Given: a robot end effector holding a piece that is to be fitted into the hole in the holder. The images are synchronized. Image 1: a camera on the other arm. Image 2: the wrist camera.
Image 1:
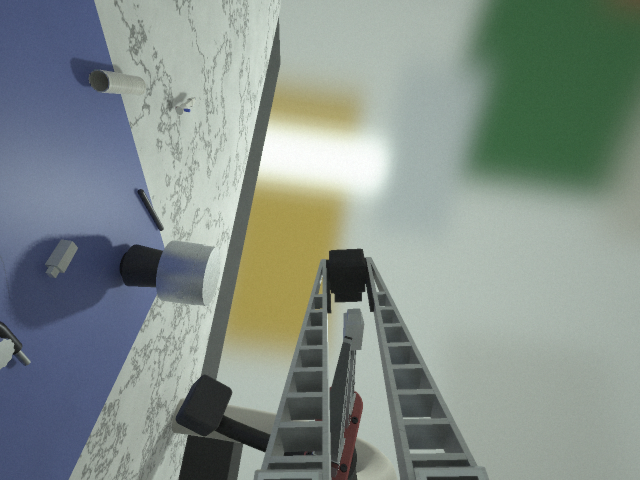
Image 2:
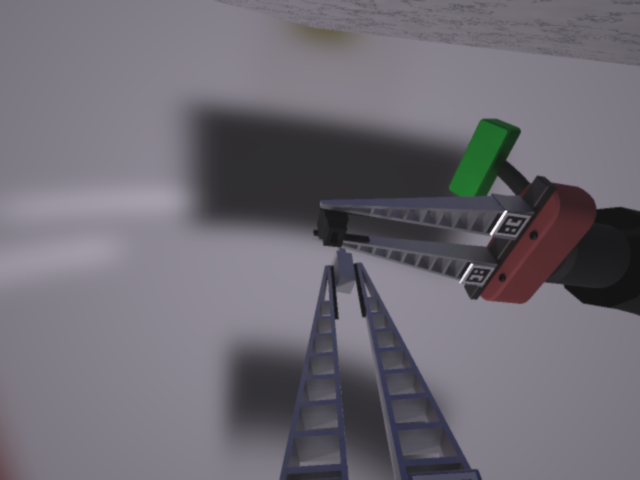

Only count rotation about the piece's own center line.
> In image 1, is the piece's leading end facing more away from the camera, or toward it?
Toward

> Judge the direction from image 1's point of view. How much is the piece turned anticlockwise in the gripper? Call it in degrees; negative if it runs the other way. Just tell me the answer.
21

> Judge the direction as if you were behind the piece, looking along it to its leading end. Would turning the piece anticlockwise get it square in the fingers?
Yes
